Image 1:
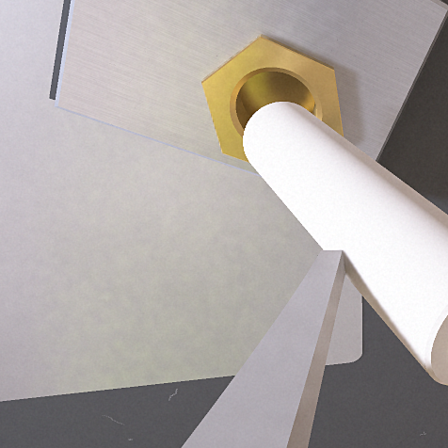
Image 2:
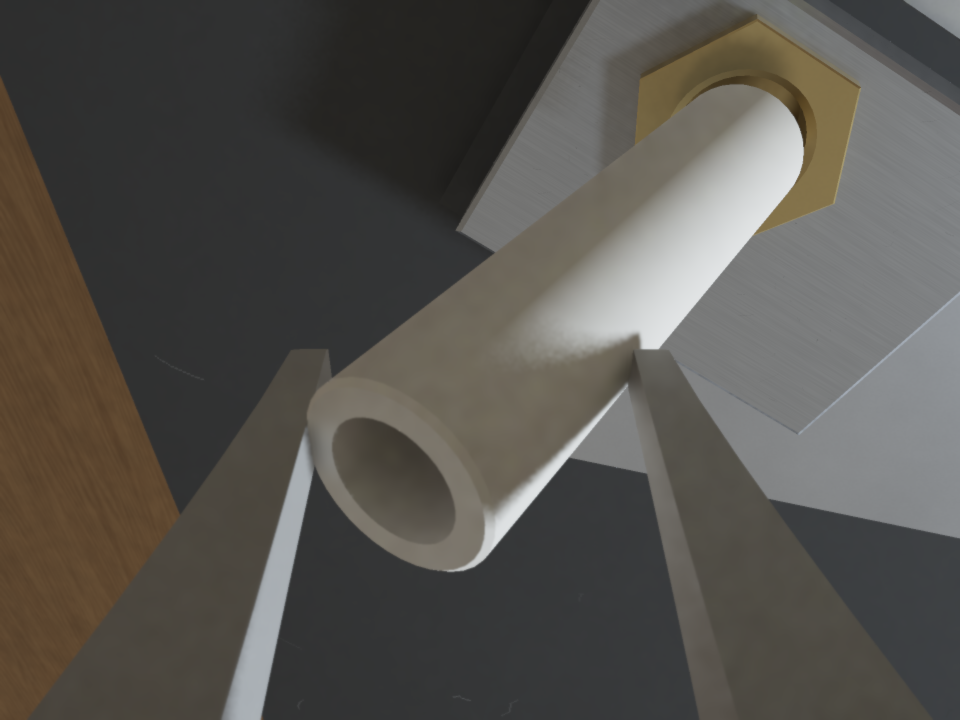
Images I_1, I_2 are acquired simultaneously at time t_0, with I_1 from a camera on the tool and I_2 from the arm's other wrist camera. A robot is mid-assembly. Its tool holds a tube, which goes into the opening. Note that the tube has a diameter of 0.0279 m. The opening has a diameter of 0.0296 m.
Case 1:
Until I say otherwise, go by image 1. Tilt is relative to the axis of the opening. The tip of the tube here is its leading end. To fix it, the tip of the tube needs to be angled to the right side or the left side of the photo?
It needs to be angled to the right side.
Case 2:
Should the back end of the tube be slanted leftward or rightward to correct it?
It should be slanted leftward.
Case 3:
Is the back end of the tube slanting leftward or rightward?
It slants rightward.
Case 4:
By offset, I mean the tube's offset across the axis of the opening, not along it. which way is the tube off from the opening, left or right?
right
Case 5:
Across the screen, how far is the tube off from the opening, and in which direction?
2.8 mm to the right
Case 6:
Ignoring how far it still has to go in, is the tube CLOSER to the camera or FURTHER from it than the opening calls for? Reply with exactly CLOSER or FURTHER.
FURTHER
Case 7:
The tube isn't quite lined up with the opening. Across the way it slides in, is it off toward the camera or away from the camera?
away
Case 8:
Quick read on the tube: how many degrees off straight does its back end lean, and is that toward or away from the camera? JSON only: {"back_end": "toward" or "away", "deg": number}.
{"back_end": "toward", "deg": 5}
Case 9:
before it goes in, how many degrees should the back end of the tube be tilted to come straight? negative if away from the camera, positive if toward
-5°
